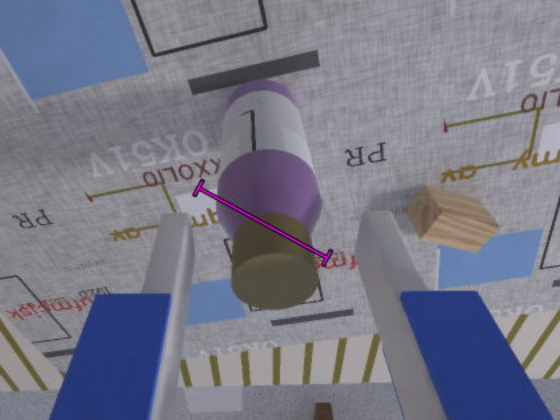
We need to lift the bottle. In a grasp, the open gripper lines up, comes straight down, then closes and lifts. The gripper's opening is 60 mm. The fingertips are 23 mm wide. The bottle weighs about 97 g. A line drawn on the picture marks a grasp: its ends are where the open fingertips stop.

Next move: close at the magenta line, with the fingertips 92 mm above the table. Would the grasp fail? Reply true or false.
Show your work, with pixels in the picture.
Open fingertips: [198, 187] and [327, 257]
Way in: clear.
The fingers overlap it by 24 mm from their tips.
Width at the pads: 30 mm
Once gripped, the pads press on it about 25° from head-on.
Weight: about 97 g
Center of mass: [265, 165], 1 mm horizontally from the middle of where it's gripped
The pads can hold that.
Answer: false
